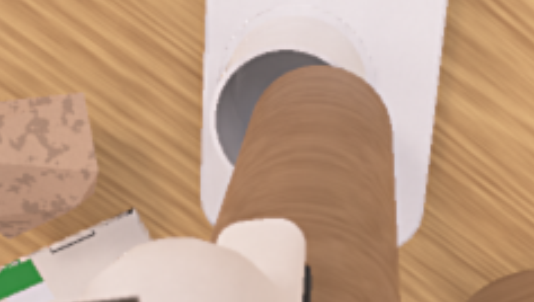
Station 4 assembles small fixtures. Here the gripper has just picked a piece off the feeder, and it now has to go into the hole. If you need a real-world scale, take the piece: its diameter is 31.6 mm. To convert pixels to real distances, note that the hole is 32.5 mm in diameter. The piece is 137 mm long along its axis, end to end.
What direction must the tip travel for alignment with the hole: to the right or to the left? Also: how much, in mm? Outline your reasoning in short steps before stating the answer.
Tip at [321, 134], hole at [287, 123]
Gap along the axis ≈ 2.8 mm
Pushed straight in, it lands at [321, 130]
Its miss has a component of 34.9 px to the right
Scale that way ≈ 4.49 px/mm
Offset = 34.9 / 4.49 = 7.8 mm
Answer: 7.8 mm left
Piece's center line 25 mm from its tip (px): [316, 169]
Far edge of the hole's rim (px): [274, 190]
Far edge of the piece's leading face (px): [309, 192]
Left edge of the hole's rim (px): [216, 107]
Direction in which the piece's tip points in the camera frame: [0.03, -0.44, 0.90]
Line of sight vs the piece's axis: 16°
